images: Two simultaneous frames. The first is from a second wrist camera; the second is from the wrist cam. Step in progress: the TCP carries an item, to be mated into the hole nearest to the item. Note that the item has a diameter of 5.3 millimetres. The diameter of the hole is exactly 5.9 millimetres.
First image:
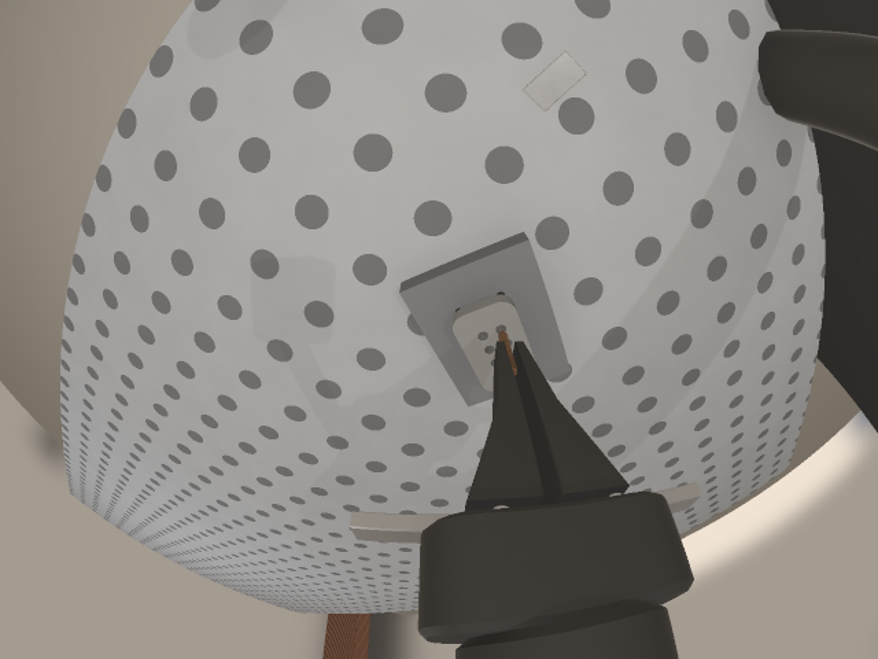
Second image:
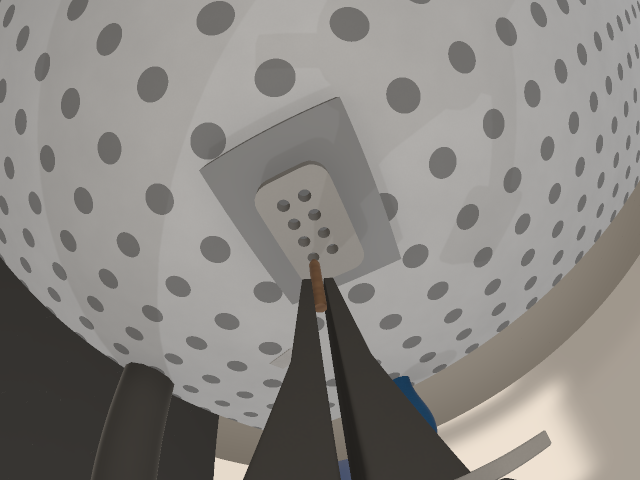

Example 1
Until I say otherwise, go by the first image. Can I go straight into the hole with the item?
Yes. It's lined up and straight, so guide it straight in.
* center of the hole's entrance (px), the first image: (501, 329)
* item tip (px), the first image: (501, 332)
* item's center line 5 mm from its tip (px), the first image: (503, 337)
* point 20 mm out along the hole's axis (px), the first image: (506, 352)
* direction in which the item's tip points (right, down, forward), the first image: [0.00, -0.57, 0.82]
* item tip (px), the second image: (313, 261)
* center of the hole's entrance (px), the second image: (313, 257)
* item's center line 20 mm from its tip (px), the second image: (317, 288)
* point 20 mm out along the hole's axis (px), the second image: (317, 283)
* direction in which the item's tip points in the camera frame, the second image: [-0.10, -0.51, 0.85]
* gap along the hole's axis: 3.0 mm
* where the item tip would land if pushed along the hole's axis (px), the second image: (313, 257)
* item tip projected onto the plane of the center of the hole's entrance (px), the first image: (501, 329)
